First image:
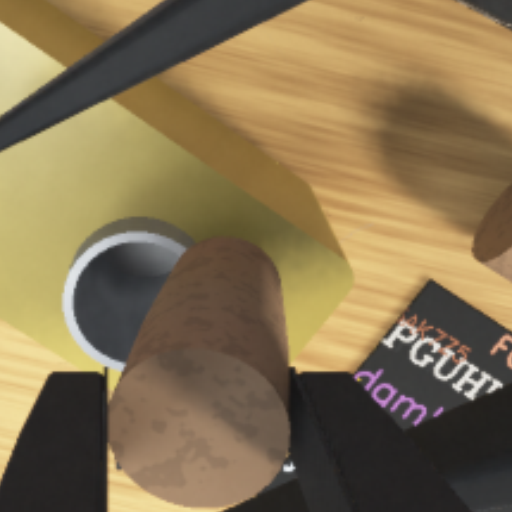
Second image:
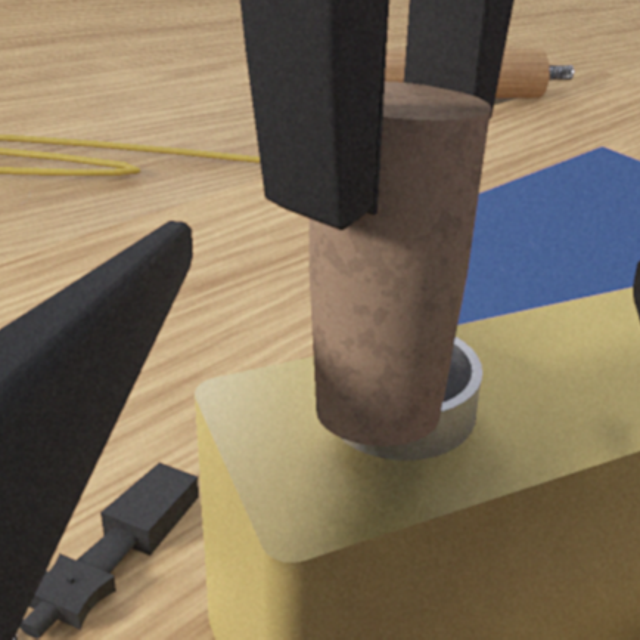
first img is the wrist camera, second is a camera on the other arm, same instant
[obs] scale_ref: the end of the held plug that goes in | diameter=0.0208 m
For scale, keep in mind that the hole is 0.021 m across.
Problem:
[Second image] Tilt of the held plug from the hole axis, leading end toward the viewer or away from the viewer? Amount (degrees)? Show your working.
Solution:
Leading end at [378, 411]
30 mm back along its center line: [393, 208]
If it were straight, that would be at [391, 220]
The difference has a component of 14.4 px away from the viewer
At about 3.52 px/mm, that's 14.4 / 3.52 = 4.1 mm
Its back end leans asin(4.1 / 30) = 8° that way, so its leading end points toward the viewer
Final answer: Toward, 8°
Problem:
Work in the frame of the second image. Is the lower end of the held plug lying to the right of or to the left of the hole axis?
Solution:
Left
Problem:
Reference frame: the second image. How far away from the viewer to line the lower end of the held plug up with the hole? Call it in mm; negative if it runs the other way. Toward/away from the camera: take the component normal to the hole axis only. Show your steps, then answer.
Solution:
The second image: leading end at [378, 411], hole at [405, 365]
The first image: leading end at [225, 288], hole at [137, 304]
Let g be the gap along the axis, d the offset away from the second image's camera, and s the offset to the right in the second image
s ≈ -3.4 mm
In the second image it looks -6.8 mm out along the axis: 0.81 g + 0.58 d + 0.01 s = -6.8
In the first image it looks 13.4 mm across the axis (right is positive): -0.84 d - 0.54 s = 13.4
Solving: g = 1.5 mm, d = -13.8 mm
Final answer: 13.8
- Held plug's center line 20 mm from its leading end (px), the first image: [214, 344]
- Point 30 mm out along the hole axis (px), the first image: [130, 382]
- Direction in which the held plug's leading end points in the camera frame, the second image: [-0.10, 0.92, 0.38]
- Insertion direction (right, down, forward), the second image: [-0.10, 0.86, 0.50]
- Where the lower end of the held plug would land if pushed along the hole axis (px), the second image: [377, 420]
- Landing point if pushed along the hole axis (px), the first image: [224, 285]
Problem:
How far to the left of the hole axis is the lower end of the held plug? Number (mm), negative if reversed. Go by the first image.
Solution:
-13.8
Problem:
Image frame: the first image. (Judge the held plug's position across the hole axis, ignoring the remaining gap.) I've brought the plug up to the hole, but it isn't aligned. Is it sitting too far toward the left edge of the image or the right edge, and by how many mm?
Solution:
The right edge, 13.8 mm
